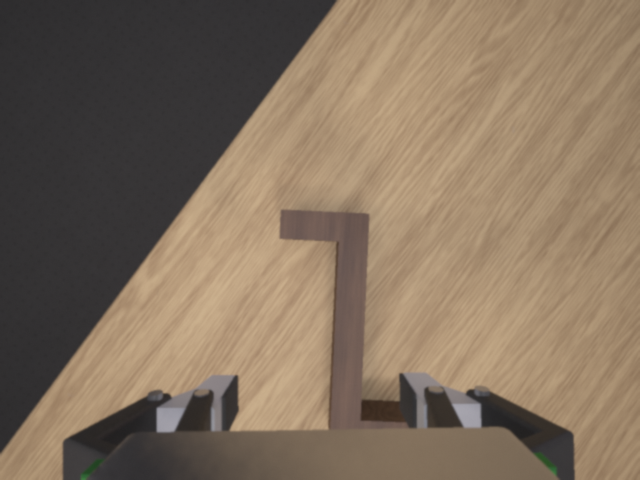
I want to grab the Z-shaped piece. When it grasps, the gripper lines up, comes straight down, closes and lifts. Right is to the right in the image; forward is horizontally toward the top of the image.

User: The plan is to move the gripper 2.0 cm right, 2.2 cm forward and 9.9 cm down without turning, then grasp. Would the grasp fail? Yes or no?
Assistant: No
